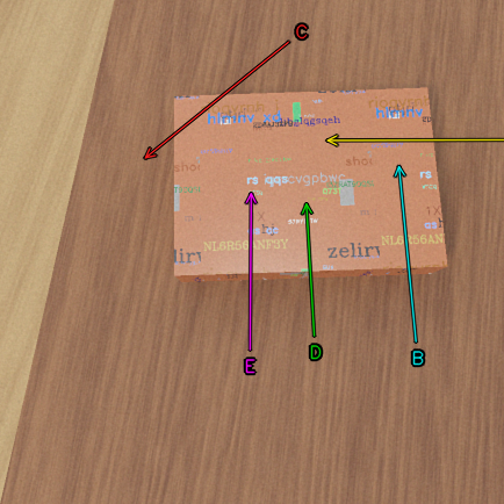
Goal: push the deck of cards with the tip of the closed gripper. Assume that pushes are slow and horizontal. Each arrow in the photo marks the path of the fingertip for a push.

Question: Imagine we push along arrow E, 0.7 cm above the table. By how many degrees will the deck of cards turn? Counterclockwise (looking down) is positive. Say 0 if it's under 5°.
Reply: -33
